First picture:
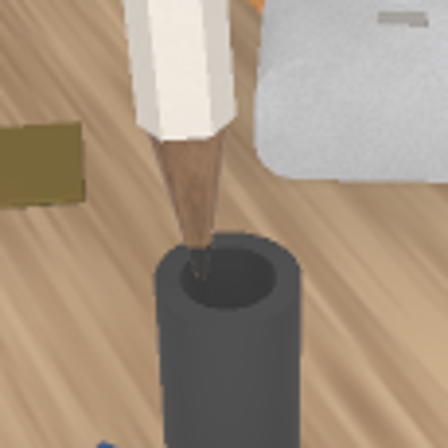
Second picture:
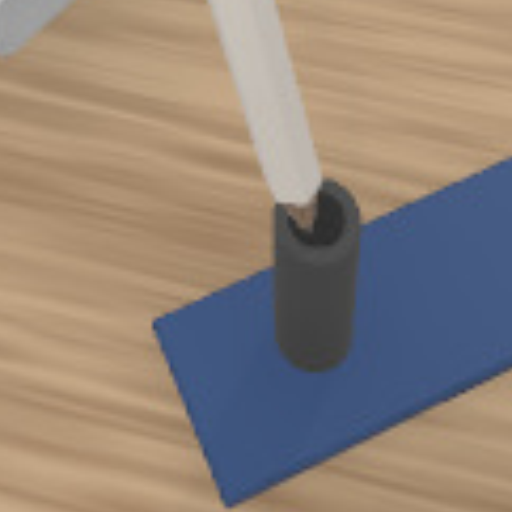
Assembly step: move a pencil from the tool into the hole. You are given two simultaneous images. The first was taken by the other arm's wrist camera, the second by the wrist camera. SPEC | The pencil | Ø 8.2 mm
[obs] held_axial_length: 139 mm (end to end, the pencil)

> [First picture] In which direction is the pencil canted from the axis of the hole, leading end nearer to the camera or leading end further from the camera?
Nearer
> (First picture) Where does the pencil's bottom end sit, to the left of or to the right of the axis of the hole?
Left
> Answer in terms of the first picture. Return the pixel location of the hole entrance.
(228, 277)
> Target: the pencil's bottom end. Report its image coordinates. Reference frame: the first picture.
(201, 278)
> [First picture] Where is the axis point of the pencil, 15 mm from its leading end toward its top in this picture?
(187, 125)
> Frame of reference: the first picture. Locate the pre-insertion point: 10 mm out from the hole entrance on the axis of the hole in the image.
(226, 186)
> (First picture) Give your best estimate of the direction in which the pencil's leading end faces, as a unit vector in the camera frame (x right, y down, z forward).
[0.08, 0.82, 0.57]
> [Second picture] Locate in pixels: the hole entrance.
(316, 219)
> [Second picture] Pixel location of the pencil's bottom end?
(309, 232)
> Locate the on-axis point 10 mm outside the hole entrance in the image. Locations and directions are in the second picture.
(317, 188)
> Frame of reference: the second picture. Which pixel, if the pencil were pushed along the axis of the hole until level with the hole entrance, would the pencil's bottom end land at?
(309, 232)
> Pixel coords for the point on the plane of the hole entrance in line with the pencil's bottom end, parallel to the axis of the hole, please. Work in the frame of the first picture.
(201, 280)
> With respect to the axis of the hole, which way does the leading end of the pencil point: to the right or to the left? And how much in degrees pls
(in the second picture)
Right, 9°
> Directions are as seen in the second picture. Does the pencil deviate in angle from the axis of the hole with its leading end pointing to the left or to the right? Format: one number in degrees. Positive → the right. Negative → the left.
9
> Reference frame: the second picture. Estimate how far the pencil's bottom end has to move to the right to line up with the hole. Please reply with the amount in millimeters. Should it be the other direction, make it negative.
1.1
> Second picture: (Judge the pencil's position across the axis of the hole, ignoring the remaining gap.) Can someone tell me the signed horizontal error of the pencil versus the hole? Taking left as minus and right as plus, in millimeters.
-1.1 mm
